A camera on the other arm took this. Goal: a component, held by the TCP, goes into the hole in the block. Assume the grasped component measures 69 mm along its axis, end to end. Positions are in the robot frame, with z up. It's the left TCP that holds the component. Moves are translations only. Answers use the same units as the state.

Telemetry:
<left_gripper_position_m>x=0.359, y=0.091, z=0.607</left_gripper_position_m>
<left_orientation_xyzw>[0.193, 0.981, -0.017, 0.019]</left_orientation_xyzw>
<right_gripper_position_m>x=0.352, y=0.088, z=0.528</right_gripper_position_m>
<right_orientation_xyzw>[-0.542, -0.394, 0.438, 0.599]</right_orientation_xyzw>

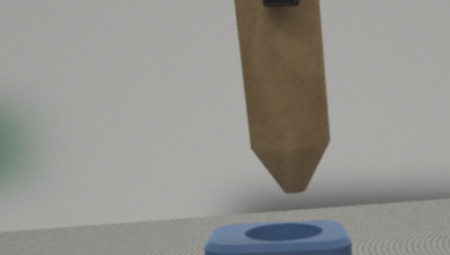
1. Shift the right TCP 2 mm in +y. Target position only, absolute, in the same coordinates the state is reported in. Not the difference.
x=0.352, y=0.090, z=0.528
